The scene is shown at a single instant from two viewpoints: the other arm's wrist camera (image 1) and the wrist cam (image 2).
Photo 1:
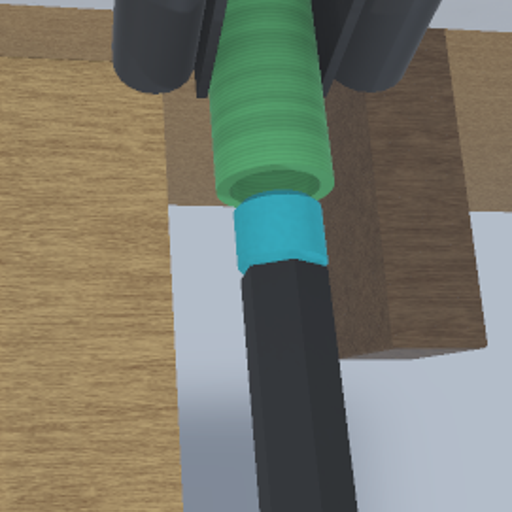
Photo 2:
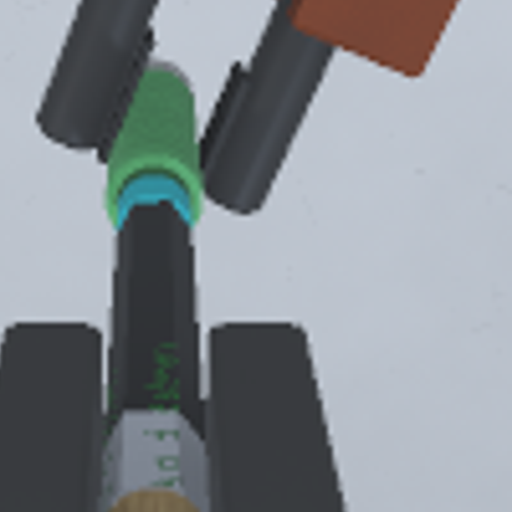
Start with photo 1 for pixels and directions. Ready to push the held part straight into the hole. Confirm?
Yes. It's lined up and straight, so guide it straight in.
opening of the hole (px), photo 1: [274, 188]
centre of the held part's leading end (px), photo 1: [276, 203]
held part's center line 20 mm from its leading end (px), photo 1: [292, 368]
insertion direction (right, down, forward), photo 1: [0.00, -0.91, 0.42]
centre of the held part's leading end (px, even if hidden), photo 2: [154, 207]
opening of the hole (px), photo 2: [154, 202]
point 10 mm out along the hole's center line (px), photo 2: [154, 229]
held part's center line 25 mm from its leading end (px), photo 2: [154, 284]
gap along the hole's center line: 2.0 mm
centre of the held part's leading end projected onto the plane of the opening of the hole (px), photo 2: [154, 202]
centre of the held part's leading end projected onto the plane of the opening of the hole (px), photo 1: [274, 188]
